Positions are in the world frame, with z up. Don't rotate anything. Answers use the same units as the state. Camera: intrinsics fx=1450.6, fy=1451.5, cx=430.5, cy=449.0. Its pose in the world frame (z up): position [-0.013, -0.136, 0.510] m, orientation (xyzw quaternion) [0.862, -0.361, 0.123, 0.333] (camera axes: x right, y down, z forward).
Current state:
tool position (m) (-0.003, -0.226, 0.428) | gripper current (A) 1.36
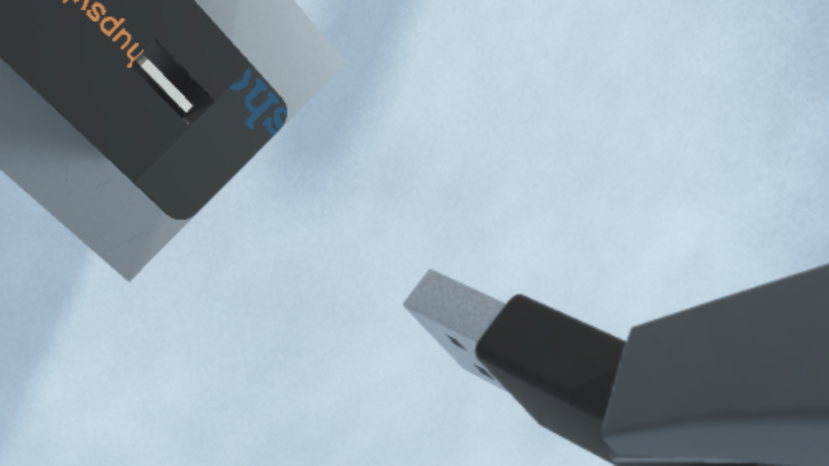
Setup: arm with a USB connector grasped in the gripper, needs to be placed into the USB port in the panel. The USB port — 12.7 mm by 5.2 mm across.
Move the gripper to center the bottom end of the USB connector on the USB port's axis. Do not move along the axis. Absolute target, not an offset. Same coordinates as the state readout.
(-0.004, -0.226, 0.428)
